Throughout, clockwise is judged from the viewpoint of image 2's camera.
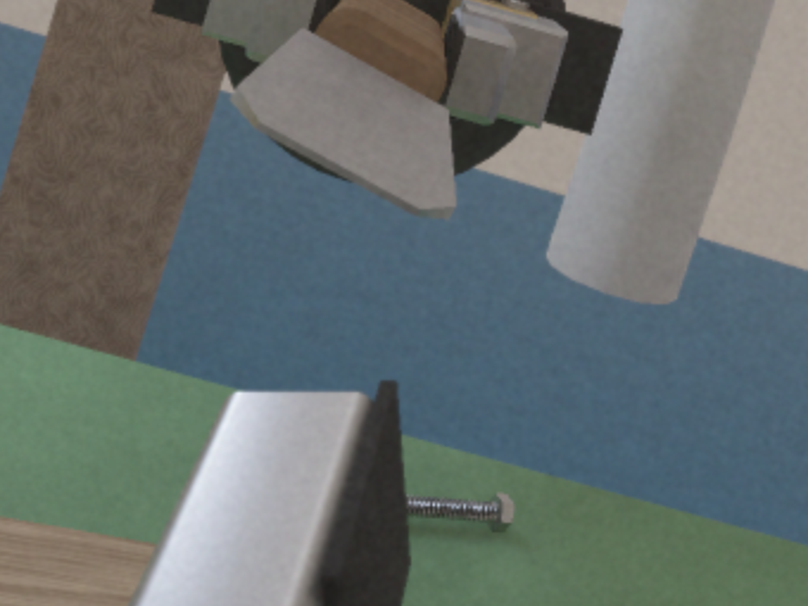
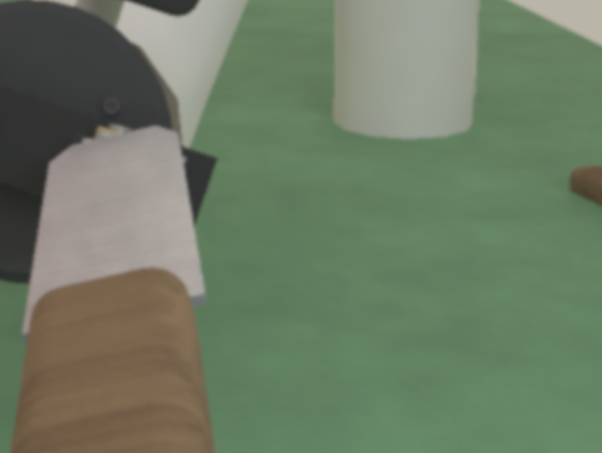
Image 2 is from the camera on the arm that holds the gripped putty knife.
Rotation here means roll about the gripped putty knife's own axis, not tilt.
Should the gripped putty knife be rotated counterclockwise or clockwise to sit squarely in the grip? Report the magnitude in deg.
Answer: 14° clockwise
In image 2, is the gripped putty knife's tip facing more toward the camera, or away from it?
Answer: Away
